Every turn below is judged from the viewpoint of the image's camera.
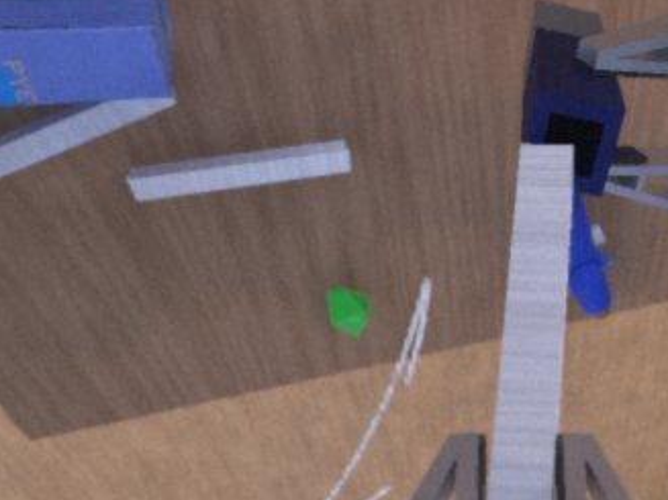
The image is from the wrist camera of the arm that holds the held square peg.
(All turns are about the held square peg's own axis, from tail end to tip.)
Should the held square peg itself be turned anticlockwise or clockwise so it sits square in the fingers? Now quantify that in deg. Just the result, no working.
clockwise, 4 degrees
